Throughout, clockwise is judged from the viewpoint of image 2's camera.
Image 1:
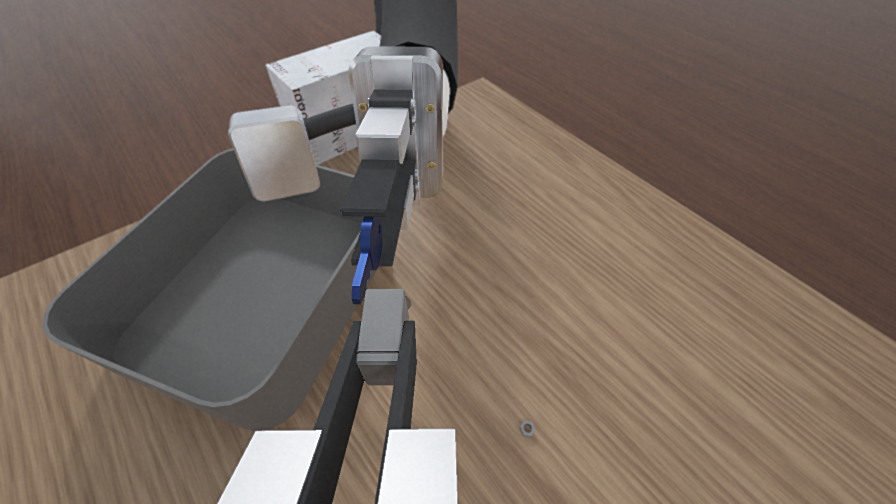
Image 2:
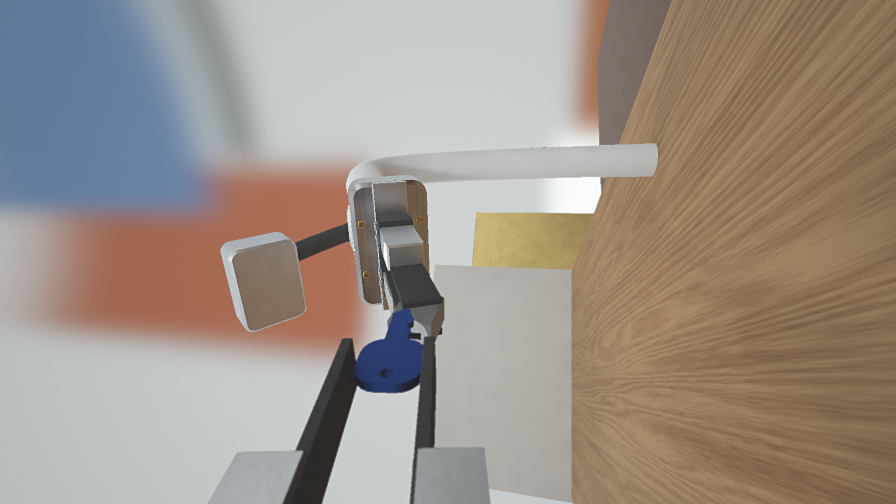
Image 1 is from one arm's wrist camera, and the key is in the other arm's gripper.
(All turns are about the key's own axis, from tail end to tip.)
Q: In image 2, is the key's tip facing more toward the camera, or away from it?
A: Away

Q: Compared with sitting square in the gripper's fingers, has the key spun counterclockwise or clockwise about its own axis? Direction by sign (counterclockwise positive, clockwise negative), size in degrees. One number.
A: 0.0

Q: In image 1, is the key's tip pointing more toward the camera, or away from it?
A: Toward

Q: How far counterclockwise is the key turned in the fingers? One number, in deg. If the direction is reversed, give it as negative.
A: 0.0
